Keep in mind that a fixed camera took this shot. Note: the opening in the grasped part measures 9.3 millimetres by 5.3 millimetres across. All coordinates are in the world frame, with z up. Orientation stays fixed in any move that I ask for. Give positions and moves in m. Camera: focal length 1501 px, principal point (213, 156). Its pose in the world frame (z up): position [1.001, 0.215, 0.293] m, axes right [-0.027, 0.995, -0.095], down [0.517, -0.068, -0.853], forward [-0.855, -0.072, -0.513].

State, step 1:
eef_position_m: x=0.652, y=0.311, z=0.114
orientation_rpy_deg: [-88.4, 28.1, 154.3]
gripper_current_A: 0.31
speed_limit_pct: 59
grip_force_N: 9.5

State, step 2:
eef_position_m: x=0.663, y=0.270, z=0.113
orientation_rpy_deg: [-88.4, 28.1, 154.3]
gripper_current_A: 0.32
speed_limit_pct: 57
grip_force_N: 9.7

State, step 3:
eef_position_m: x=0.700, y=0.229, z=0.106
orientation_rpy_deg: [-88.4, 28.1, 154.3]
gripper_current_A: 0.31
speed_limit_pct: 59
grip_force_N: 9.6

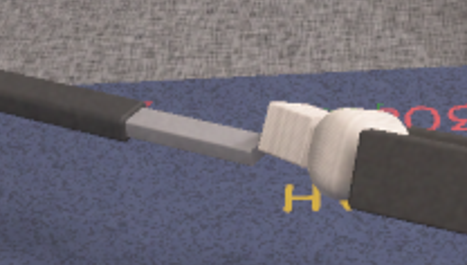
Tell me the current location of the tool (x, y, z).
x=0.700, y=0.229, z=0.106
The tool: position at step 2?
x=0.663, y=0.270, z=0.113
